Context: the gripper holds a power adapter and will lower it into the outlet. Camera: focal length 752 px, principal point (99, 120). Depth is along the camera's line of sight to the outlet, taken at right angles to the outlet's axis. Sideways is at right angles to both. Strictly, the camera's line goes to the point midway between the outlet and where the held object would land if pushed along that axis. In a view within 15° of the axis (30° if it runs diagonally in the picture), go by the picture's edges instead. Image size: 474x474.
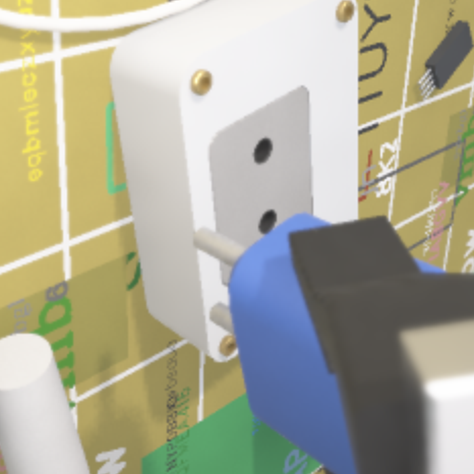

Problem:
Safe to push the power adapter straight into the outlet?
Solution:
Not yet. Twist the power adapter 4° clockwise, as seen from its rear end. Move the power adapter 22 mm up in the image and 19 mm away from the camera. Then push it straight in.
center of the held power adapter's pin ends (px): (207, 275)
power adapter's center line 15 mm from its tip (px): (265, 307)
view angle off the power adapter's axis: 52°
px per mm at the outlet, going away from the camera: 2.6
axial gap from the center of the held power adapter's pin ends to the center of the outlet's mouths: 11 mm
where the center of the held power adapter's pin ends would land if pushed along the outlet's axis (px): (171, 253)
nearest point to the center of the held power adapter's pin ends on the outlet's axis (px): (303, 203)
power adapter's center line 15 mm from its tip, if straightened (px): (266, 309)
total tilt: 2°
